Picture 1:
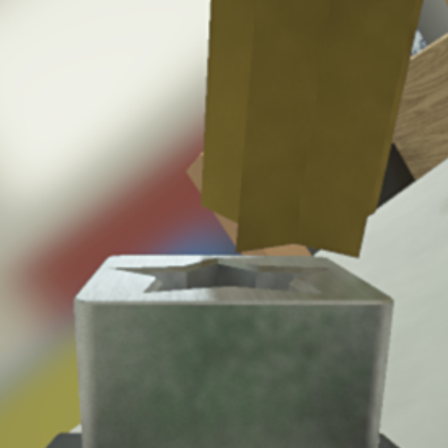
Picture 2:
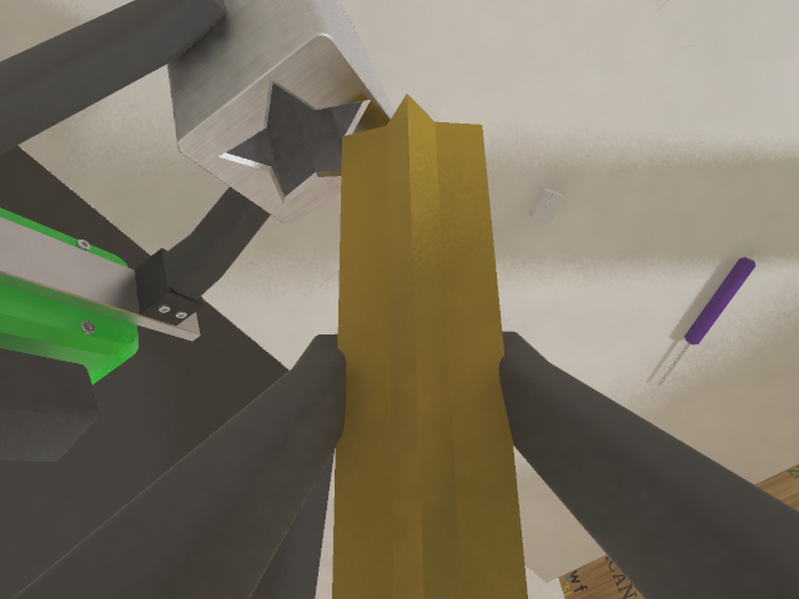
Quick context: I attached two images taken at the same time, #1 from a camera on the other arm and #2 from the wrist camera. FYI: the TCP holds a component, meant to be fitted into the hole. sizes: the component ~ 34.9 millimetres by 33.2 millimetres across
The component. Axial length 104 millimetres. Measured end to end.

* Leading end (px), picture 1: (290, 221)
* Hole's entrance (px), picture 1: (224, 273)
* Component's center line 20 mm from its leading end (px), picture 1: (305, 111)
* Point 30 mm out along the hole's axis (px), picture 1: (229, 66)
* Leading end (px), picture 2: (413, 145)
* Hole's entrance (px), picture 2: (303, 147)
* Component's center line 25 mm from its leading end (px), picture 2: (416, 231)
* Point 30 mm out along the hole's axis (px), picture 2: (331, 237)
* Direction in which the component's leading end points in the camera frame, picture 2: [-0.02, -0.94, 0.33]
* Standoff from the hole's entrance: 6.5 mm
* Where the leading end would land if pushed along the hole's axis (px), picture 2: (405, 128)
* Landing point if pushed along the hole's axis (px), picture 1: (288, 254)
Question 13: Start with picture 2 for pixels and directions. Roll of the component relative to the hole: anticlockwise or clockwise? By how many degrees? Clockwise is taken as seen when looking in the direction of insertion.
3 degrees clockwise
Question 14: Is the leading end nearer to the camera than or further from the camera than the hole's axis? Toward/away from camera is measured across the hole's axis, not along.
Further
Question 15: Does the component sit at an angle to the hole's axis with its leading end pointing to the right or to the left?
Right
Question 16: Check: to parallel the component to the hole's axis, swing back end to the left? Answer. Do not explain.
No
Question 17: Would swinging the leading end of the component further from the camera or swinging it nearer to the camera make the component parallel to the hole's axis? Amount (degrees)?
7 degrees further
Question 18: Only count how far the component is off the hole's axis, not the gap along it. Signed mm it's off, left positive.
-26.5 mm
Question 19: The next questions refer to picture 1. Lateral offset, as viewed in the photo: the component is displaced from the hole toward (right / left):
Right
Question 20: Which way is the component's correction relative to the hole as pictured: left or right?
Left
